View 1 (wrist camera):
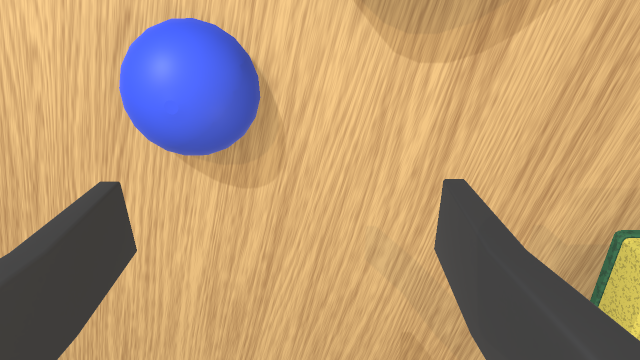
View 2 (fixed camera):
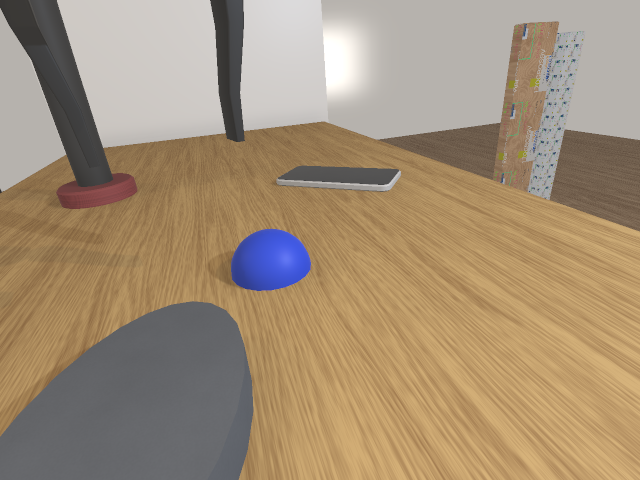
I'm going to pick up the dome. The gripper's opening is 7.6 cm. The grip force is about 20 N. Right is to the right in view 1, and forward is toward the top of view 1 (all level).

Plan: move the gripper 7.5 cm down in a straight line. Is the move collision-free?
No.
